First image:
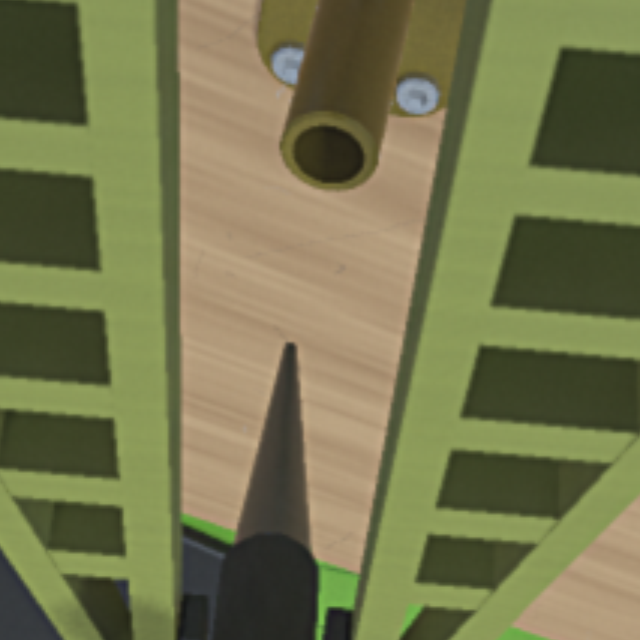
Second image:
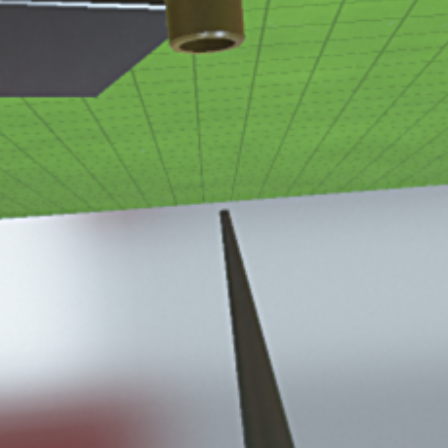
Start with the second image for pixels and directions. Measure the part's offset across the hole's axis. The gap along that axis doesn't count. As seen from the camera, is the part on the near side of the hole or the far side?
far
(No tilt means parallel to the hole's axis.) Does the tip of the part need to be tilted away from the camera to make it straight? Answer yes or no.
no
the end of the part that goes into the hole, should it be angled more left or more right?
right
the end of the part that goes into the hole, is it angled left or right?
left
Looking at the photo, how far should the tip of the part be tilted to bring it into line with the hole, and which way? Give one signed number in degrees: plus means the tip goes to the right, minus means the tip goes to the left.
6°
